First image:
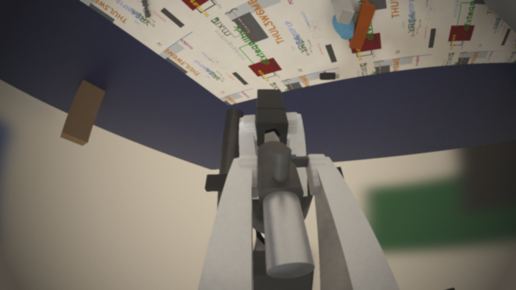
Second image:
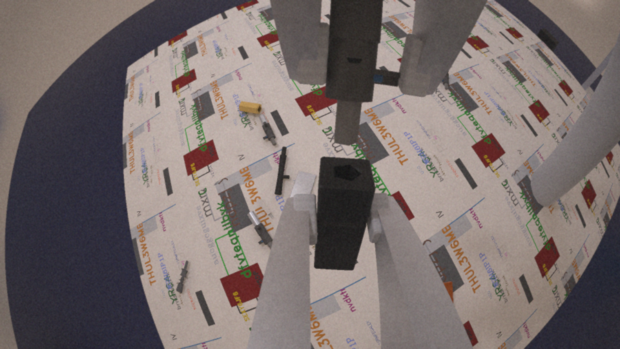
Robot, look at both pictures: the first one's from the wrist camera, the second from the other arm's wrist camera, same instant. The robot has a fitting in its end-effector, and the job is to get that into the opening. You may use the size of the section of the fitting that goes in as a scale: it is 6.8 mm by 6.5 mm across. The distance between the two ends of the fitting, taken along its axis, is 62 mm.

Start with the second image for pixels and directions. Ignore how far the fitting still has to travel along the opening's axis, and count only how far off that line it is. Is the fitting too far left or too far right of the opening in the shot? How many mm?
Left, 1.5 mm

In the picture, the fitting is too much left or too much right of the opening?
Too much left

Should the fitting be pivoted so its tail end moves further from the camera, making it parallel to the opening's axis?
No

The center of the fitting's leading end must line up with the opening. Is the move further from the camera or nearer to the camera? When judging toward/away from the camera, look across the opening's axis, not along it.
Nearer

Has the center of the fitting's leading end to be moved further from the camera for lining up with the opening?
No

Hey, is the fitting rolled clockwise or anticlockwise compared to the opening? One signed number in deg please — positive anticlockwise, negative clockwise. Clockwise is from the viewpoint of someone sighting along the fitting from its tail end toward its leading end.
0.0

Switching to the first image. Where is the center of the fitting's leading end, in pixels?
(270, 137)

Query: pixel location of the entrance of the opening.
(272, 135)

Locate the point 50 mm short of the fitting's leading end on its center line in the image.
(285, 228)

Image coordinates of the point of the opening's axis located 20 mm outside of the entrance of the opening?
(274, 163)

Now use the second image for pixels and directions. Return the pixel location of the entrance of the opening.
(346, 171)

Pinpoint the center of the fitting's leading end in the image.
(344, 141)

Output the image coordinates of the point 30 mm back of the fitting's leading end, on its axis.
(354, 30)

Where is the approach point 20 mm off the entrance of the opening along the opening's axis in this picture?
(354, 103)

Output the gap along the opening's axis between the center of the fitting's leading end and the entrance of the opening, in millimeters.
7.2 mm

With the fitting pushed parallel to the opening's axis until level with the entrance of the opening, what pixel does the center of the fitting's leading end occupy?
(342, 163)

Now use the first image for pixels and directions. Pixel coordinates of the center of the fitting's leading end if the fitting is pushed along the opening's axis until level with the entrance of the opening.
(270, 128)
